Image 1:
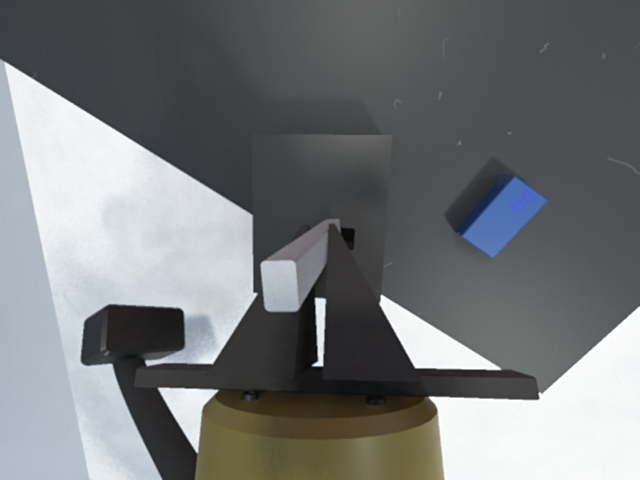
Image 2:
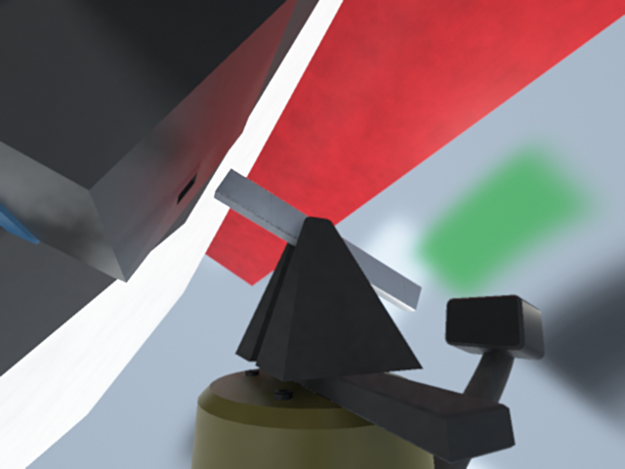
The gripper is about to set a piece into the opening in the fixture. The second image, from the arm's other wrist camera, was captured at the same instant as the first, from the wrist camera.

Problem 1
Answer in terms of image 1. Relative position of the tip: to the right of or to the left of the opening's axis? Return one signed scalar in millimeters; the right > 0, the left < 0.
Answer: -6
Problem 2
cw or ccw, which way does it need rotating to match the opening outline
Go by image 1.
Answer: cw
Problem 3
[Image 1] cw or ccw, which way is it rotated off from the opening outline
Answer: ccw
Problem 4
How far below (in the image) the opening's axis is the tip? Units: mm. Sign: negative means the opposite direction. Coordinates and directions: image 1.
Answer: -6
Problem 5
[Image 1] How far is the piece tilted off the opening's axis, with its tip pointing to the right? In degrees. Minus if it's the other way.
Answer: 2
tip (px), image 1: x=332, y=229
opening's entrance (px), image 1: x=346, y=238
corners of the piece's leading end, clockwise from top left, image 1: x=324, y=219, x=339, y=218, x=340, y=240, x=326, y=241
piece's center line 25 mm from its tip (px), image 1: x=325, y=238
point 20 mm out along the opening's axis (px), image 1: x=344, y=246
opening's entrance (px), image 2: x=187, y=188
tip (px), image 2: x=222, y=183
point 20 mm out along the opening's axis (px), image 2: x=238, y=219
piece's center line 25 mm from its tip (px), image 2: x=284, y=220
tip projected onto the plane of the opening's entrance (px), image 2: x=198, y=168
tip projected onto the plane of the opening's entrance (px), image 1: x=334, y=227
